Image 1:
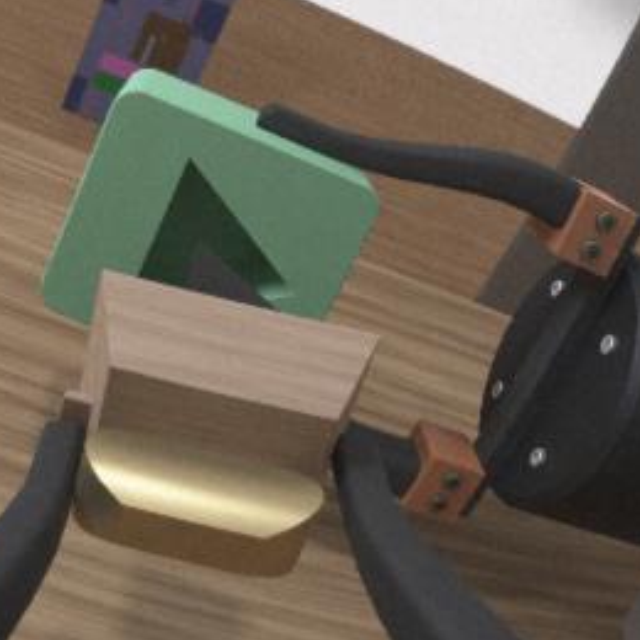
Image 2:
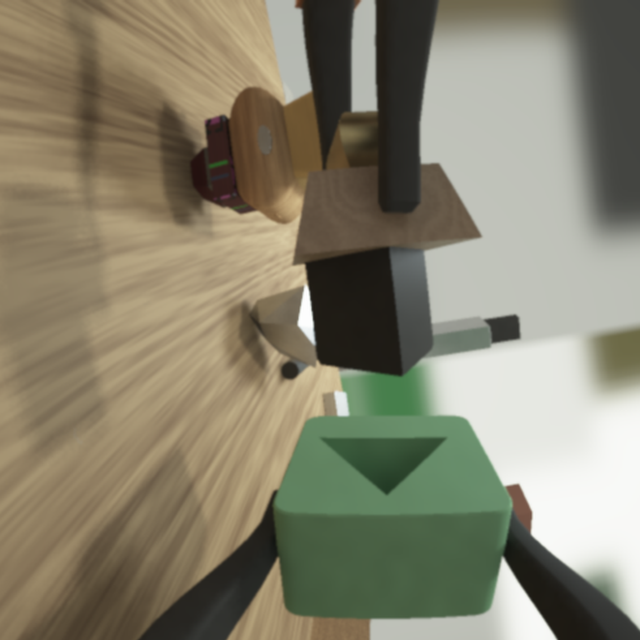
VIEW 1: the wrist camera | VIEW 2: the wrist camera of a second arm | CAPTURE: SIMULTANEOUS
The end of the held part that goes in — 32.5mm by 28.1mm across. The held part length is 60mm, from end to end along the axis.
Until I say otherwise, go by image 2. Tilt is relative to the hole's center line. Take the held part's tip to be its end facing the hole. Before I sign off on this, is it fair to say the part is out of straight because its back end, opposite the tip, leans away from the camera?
Yes
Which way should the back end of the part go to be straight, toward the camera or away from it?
Toward the camera, by 3°.
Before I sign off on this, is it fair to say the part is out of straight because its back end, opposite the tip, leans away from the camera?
Yes
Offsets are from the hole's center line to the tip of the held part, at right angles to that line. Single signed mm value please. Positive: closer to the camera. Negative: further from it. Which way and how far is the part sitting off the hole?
7
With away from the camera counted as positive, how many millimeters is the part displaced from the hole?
-7 mm
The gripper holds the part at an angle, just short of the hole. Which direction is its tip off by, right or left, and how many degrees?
Right, 6 degrees
